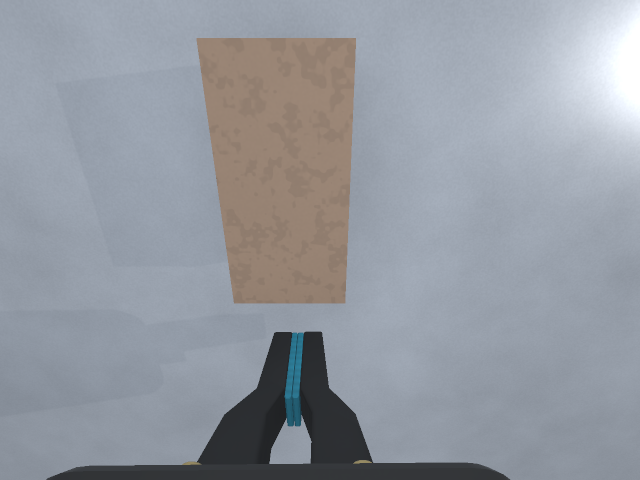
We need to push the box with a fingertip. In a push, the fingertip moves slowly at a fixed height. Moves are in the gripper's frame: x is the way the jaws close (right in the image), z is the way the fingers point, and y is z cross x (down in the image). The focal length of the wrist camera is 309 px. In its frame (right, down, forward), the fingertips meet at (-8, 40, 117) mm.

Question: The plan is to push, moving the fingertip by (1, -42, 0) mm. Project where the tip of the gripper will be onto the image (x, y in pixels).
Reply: (294, 245)

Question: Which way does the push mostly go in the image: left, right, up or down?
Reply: up

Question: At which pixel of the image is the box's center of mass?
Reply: (290, 176)

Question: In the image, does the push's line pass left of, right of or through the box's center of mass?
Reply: Through it

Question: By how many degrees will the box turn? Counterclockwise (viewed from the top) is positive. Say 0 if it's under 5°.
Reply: 0

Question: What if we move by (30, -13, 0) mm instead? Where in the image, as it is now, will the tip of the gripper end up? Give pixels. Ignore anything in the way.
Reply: (379, 316)

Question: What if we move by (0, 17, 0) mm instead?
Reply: (301, 379)
